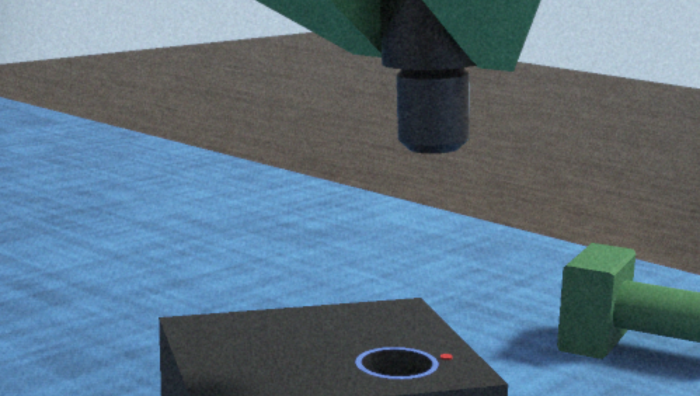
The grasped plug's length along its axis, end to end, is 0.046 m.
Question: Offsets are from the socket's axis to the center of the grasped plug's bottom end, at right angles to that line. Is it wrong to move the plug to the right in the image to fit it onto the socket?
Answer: Yes
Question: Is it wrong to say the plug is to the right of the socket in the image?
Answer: No
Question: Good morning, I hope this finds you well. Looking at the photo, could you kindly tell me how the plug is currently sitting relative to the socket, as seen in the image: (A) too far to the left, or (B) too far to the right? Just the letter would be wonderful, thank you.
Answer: B
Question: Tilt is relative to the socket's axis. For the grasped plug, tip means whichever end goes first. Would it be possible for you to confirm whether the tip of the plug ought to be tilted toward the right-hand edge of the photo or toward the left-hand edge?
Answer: It ought to be tilted toward the left-hand edge.
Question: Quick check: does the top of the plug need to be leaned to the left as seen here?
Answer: No.
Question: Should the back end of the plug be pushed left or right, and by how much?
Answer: Right, 3°
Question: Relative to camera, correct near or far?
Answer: Near
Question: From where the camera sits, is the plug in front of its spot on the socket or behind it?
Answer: behind
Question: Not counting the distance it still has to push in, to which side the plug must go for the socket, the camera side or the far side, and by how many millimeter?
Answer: To the camera side, 4.2 mm.
